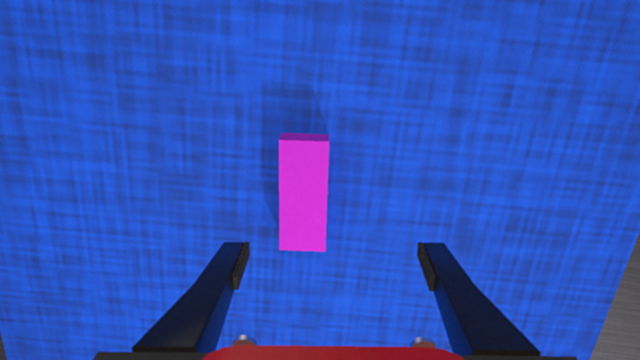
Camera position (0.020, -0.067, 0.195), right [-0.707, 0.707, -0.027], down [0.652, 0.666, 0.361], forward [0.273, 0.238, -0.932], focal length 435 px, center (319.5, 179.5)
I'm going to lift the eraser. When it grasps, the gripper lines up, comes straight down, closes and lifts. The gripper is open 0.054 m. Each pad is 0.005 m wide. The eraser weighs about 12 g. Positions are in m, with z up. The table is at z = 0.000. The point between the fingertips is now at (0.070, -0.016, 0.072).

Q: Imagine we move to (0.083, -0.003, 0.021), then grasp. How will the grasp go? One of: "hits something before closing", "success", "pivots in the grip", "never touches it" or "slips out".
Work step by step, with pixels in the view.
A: Open fingertips: (272, 227) and (393, 227)
Their height above the table: 0.021 m
Way in: clear.
Between the pads: nothing. They close 0.009 m short of it.
Answer: never touches it

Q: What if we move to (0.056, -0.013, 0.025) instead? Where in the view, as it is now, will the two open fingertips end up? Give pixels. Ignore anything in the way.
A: (297, 174) and (427, 174)

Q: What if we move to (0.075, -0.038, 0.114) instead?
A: (128, 296) and (369, 297)

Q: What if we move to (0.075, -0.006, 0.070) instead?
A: (262, 272) and (423, 272)

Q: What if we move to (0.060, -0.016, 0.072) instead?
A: (269, 229) and (440, 230)
